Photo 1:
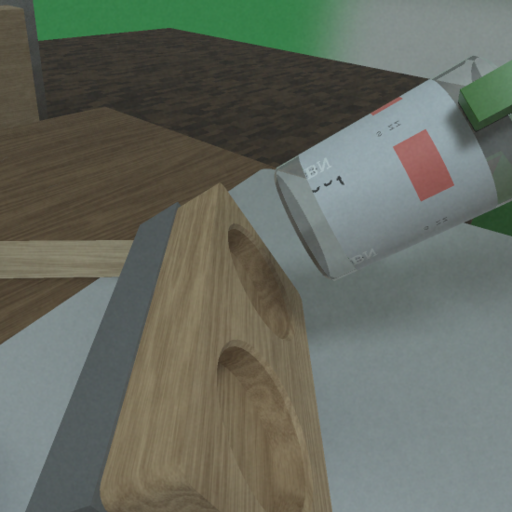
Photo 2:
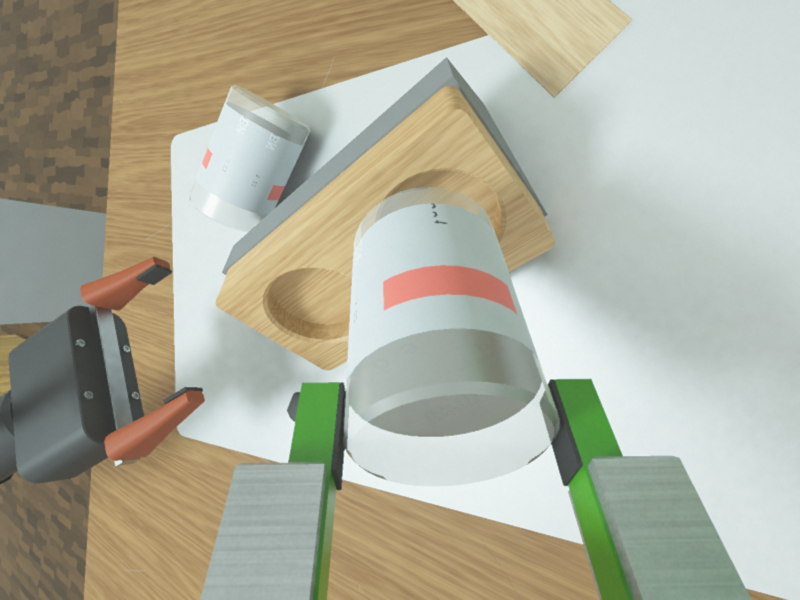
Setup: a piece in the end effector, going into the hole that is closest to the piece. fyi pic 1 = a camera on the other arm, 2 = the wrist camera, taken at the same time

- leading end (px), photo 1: (302, 225)
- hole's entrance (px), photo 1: (263, 280)
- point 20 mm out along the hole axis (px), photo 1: (298, 263)
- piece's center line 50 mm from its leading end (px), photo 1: (410, 170)
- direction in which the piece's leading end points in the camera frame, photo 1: [-0.82, 0.42, 0.38]
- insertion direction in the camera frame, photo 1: [-0.81, 0.43, 0.40]
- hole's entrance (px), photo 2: (440, 229)
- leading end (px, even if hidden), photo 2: (424, 246)
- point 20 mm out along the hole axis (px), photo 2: (443, 254)
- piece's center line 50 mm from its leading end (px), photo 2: (436, 339)
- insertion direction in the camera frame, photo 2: [-0.02, -0.71, 0.70]
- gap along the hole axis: 31.3 mm
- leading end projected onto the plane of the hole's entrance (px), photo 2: (420, 205)
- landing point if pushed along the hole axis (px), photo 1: (245, 255)
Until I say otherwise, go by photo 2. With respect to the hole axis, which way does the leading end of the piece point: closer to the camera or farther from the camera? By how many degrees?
0 degrees
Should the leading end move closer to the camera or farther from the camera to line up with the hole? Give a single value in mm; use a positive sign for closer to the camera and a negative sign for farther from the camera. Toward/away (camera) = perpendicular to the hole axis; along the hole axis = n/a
-15.0
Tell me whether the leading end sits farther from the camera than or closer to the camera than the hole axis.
closer
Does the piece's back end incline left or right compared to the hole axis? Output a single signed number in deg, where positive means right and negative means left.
1
